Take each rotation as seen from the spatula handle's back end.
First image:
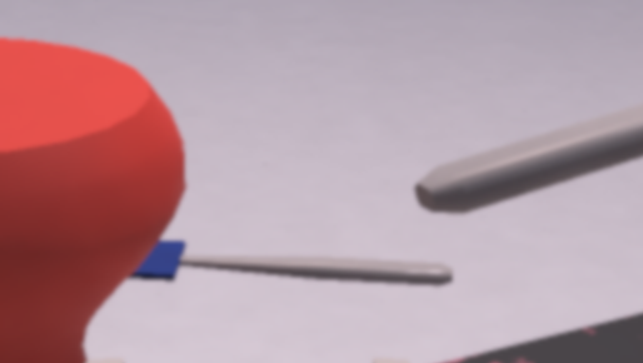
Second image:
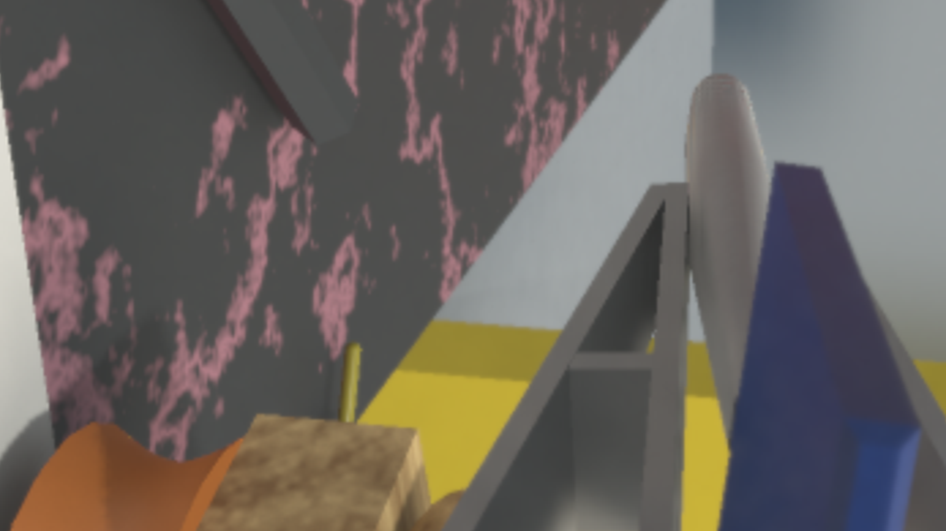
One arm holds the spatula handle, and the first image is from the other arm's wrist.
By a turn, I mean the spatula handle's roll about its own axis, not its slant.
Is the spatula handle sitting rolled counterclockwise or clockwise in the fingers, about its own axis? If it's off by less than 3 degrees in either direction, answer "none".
Clockwise

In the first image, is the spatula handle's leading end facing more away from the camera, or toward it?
Toward

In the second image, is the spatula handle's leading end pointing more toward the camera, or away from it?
Away
